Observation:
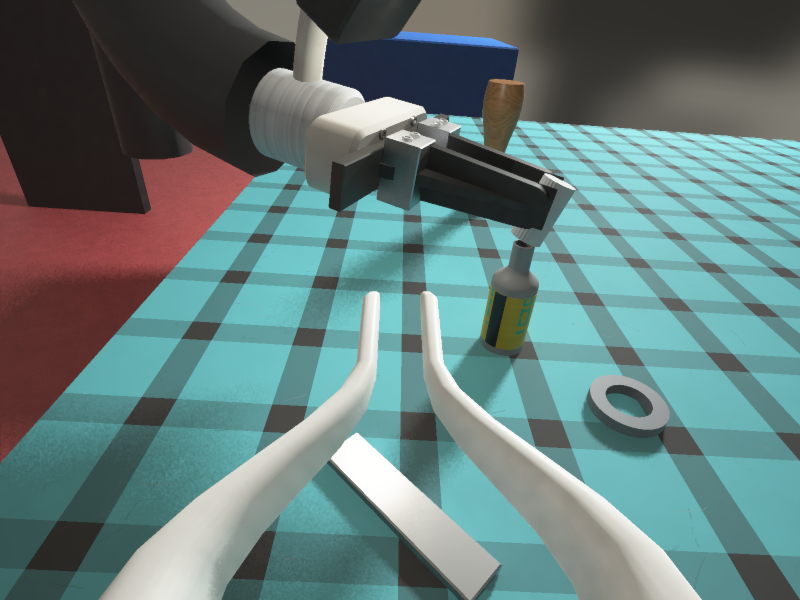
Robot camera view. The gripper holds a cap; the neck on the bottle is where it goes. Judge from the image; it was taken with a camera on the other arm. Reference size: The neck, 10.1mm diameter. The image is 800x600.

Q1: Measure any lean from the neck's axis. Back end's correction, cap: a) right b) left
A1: b

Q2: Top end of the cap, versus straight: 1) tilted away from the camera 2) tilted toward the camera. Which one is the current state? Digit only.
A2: 1

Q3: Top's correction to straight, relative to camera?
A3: 8° toward the camera.
